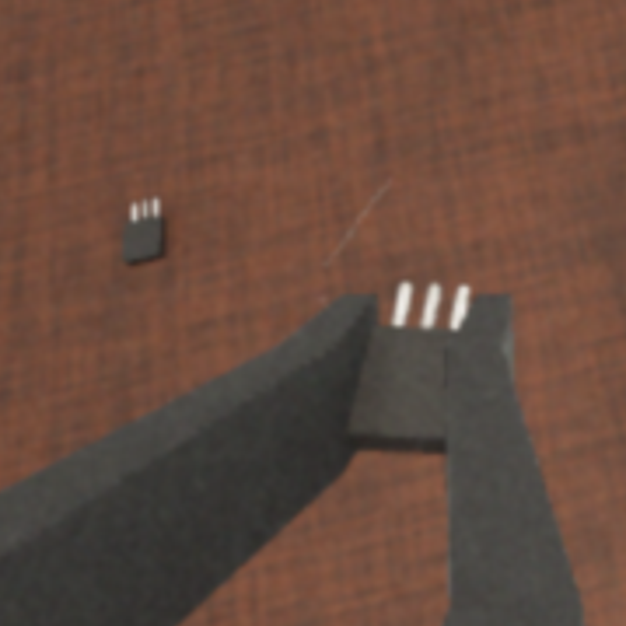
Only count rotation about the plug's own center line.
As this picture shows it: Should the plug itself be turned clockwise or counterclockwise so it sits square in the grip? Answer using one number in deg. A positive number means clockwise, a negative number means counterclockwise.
-5
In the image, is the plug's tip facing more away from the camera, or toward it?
Away
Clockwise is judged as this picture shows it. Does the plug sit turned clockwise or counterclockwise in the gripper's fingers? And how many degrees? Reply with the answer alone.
5 deg clockwise
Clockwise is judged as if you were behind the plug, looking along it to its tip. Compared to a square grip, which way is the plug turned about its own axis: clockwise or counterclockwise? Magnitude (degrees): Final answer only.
5 deg clockwise
